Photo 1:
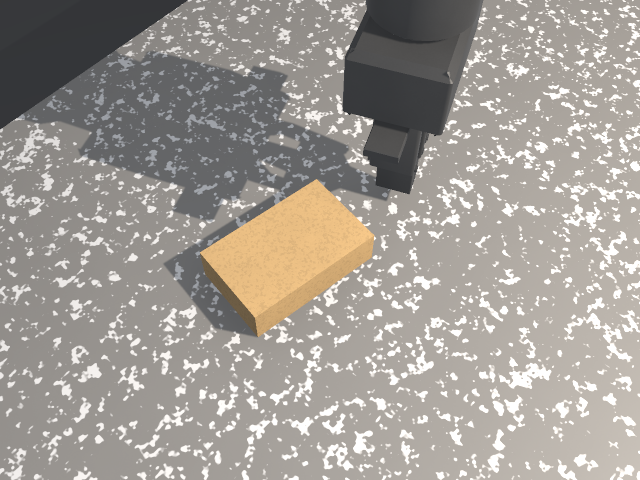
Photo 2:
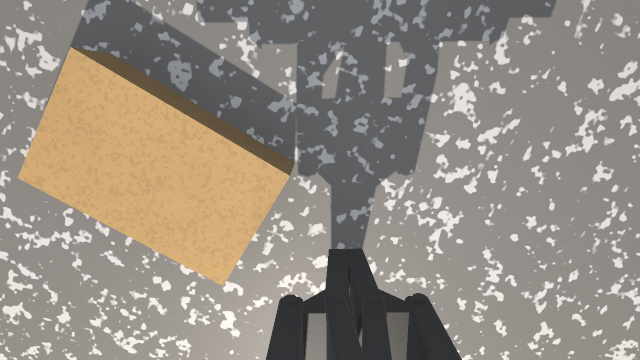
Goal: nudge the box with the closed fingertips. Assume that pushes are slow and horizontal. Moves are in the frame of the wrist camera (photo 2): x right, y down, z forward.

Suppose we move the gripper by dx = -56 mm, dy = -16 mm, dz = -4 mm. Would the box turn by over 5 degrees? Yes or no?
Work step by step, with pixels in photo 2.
The push goes from (345, 272) to (220, 238).
In photo 2, it goes mostly left.
The center of mass is at (167, 169).
The push's line passes below the center of mass.
Pushing left, below the center of mass, turns it clockwise.
Answer: Yes

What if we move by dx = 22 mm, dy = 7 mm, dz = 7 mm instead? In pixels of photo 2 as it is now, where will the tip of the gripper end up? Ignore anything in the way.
(390, 284)
